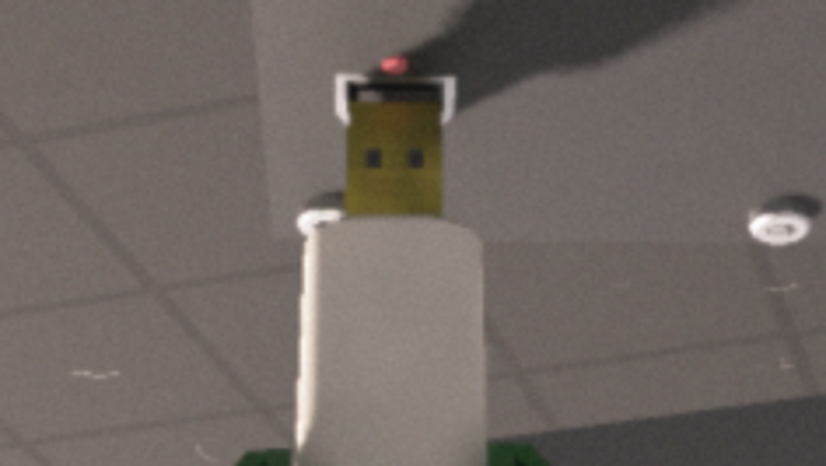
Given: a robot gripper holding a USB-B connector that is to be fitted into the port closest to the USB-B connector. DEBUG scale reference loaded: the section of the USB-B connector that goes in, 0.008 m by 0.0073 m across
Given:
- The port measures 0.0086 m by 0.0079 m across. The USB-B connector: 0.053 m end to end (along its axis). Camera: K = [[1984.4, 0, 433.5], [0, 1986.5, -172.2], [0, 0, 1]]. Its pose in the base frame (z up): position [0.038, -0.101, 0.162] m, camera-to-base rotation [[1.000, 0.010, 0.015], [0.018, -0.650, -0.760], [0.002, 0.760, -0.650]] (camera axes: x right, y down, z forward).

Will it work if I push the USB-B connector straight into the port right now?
Yes. It's lined up and straight, so guide it straight in.

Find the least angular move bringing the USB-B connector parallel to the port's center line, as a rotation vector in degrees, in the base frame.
[0, 0, 0]

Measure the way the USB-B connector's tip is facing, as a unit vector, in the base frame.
[0.00, 0.00, -1.00]

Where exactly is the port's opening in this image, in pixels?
(395, 106)

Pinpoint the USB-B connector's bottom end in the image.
(395, 123)

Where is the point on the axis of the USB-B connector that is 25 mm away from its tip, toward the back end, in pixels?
(392, 397)

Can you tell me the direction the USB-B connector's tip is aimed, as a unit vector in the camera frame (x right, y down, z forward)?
[0.00, -0.76, 0.65]

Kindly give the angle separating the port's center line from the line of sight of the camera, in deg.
57 degrees

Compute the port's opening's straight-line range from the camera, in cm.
17.4 cm

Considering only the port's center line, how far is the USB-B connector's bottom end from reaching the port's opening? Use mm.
1.7 mm

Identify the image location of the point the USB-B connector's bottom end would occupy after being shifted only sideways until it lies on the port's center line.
(394, 122)

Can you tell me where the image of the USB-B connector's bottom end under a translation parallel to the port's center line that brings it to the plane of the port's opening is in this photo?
(395, 106)

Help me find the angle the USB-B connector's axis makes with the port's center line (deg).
0 degrees

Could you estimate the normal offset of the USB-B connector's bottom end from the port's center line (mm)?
0.0 mm
